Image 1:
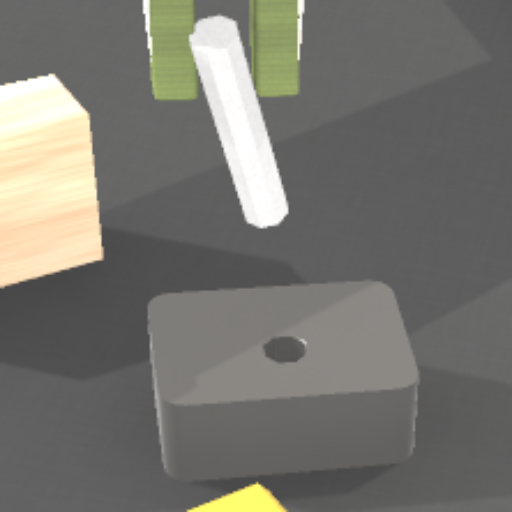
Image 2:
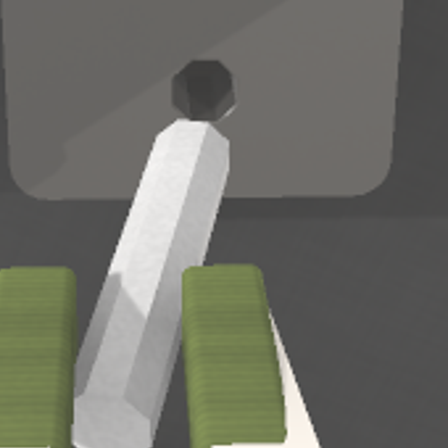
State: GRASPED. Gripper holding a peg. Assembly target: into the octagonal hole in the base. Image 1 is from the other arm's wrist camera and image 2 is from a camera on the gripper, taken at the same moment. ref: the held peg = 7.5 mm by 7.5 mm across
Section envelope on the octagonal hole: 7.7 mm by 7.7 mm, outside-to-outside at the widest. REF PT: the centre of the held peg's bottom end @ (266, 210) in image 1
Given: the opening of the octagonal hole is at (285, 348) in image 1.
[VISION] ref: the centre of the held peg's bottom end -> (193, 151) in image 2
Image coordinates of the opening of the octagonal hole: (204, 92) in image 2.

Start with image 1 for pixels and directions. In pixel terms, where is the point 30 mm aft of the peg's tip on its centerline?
(227, 80)
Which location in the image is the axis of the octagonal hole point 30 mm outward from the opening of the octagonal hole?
(284, 209)
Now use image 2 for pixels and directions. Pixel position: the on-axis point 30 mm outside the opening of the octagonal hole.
(220, 194)
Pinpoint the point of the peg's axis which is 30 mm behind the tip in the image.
(130, 349)
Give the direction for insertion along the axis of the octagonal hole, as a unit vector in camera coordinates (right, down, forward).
[-0.02, -0.44, 0.90]
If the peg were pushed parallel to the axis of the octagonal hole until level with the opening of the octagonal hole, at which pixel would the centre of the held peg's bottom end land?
(182, 62)
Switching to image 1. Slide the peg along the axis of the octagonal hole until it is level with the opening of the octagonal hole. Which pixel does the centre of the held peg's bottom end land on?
(268, 337)
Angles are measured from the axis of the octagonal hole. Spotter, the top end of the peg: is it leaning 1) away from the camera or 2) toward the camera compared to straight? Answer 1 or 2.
2
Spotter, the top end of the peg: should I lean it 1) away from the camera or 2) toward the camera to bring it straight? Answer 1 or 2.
1
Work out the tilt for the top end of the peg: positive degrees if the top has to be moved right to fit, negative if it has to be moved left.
+11.2°
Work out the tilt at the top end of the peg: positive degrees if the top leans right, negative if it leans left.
-11.2°
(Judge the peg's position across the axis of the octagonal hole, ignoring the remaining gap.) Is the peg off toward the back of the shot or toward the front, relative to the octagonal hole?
Toward the back
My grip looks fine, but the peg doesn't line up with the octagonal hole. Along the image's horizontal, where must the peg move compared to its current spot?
To the right of it.
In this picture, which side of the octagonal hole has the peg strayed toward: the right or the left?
It has strayed toward the left.
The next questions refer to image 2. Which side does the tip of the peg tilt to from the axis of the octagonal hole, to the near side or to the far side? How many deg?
Near side, 10.9 degrees
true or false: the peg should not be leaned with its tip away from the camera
false
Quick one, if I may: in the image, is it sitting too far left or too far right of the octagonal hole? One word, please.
left
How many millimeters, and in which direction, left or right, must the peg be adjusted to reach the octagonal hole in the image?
2.2 mm, right
